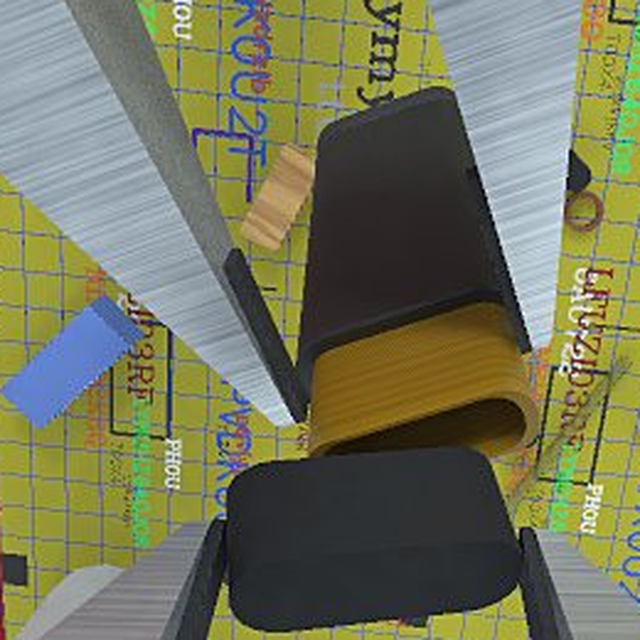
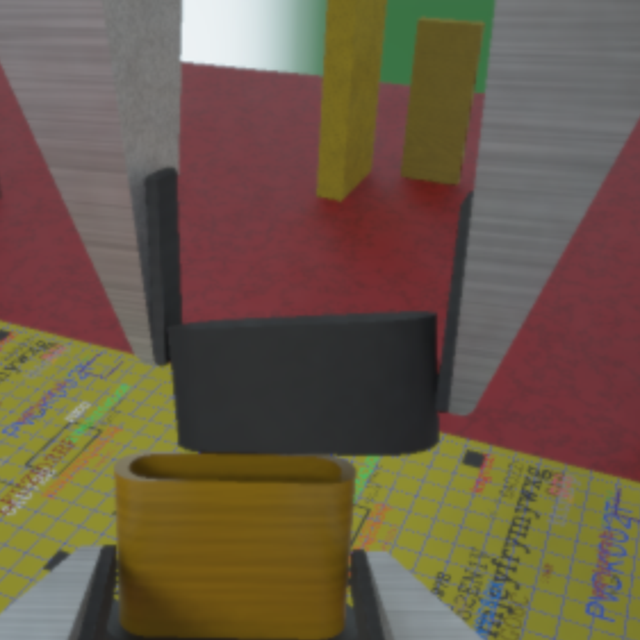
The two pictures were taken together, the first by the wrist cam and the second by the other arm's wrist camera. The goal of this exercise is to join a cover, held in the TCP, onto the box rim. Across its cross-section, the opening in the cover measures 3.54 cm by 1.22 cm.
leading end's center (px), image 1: [362, 489]
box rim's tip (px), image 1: [422, 447]
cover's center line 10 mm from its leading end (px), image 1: [372, 543]
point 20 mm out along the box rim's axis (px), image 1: [431, 546]
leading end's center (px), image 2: [303, 442]
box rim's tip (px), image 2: [235, 467]
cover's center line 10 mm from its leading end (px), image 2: [299, 373]
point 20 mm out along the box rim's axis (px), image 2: [237, 329]
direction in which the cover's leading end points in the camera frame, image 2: [0.07, 0.97, 0.22]
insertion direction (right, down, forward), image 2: [-0.02, 0.94, 0.35]
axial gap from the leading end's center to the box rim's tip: 3.3 mm
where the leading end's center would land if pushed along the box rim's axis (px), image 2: [302, 464]
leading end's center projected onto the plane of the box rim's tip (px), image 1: [362, 474]
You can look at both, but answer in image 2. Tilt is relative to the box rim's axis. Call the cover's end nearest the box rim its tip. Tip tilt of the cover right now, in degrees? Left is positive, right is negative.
-5.5°
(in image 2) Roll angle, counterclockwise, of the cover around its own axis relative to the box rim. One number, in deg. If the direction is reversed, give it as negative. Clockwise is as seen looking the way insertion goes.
-21.6
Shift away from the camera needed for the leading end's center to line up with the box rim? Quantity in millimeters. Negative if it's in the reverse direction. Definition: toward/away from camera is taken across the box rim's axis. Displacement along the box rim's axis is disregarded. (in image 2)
-2.1
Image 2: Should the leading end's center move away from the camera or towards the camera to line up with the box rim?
towards
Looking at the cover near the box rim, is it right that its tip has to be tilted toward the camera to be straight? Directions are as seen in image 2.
No
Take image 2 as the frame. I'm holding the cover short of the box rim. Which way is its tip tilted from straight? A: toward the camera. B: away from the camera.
A
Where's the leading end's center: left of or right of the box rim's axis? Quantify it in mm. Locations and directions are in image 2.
9.6 mm right
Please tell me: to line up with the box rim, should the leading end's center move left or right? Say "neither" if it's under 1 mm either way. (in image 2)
left
